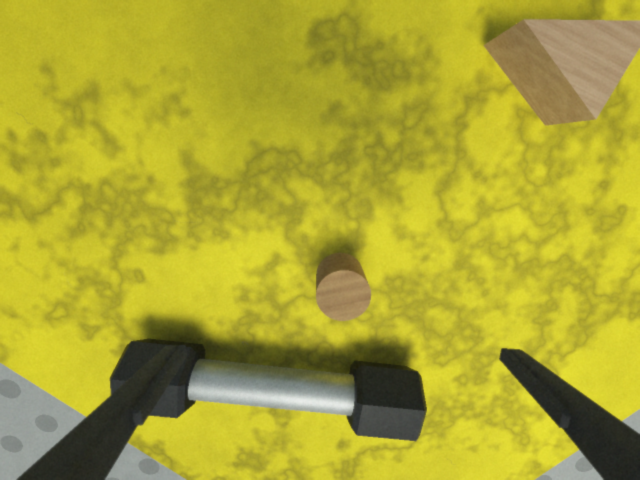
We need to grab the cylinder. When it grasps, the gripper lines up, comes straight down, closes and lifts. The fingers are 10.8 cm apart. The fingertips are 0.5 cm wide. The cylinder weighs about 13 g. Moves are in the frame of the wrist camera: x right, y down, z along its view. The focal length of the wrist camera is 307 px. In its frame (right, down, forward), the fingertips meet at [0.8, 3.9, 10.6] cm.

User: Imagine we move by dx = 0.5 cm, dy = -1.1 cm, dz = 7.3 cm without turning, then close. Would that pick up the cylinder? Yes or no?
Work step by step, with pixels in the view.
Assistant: Open fingertips: [249, 286] and [434, 288]
Their height above the table: 2.0 cm
Way in: clear.
The fingers overlap it by 1.1 cm from their tips.
Width at the pads: 2.9 cm
Once gripped, the pads press on it head-on.
Weight: about 13 g
Center of mass: [341, 284], 0.0 cm horizontally from the middle of where it's gripped
The pads can hold that.
Answer: Yes

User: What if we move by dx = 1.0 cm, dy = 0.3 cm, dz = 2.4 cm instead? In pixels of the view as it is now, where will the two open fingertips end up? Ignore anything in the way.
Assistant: [235, 336] and [489, 339]

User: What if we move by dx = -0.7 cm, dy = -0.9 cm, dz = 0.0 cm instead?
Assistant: [167, 323] and [480, 326]

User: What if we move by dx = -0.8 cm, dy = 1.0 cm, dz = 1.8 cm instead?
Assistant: [186, 360] and [454, 362]

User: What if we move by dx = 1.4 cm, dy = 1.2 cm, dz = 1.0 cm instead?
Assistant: [235, 372] and [521, 374]

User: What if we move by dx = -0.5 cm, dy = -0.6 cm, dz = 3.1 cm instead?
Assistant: [204, 310] and [447, 313]

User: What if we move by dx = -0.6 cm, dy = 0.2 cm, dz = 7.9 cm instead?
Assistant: [233, 306] and [412, 308]

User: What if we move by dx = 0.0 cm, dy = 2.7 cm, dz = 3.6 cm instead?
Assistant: [220, 380] and [454, 382]

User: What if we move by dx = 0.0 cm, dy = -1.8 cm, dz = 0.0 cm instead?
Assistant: [186, 296] and [499, 300]
